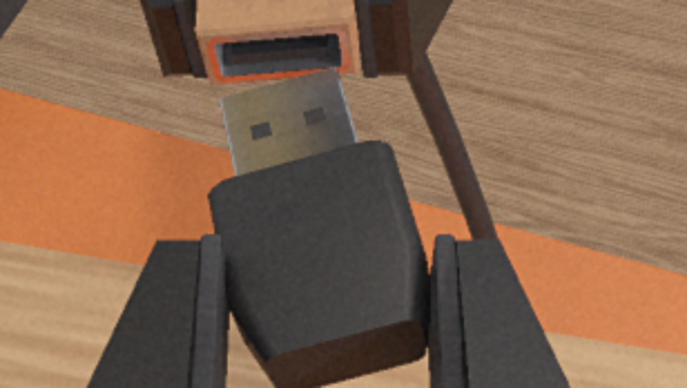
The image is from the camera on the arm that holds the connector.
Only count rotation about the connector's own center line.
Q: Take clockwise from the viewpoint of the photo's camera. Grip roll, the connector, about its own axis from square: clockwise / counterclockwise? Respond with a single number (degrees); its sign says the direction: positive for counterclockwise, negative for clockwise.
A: 10

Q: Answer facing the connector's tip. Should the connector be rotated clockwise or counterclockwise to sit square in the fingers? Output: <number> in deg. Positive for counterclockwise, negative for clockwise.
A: 10

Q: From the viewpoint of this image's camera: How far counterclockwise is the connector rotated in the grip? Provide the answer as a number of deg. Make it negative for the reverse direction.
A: 10

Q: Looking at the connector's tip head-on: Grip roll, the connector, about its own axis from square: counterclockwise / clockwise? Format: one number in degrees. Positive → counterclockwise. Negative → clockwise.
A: -10
